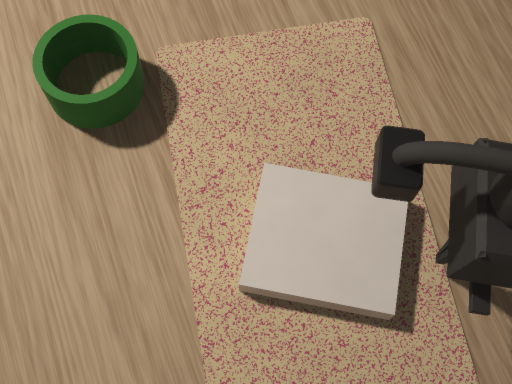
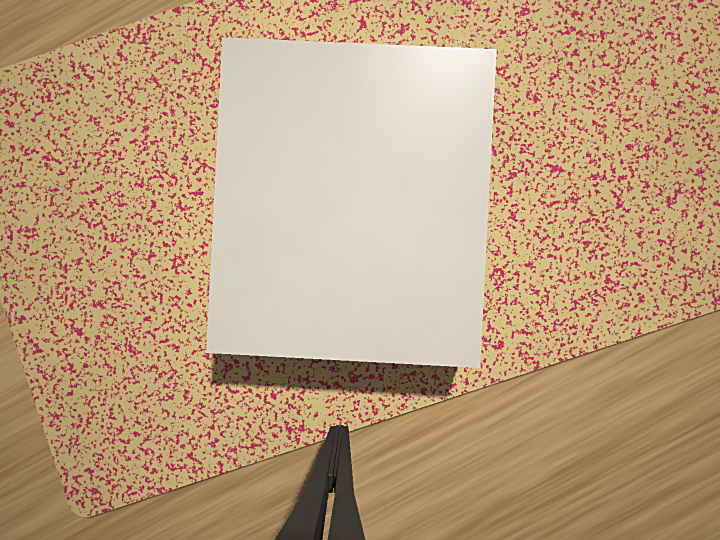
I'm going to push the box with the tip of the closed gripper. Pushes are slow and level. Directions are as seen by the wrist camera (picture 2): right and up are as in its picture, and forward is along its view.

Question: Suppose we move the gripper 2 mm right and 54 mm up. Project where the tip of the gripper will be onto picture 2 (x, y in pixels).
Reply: (345, 306)

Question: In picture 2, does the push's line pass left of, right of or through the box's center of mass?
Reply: Through it

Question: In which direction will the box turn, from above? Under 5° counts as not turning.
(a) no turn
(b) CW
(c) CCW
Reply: a
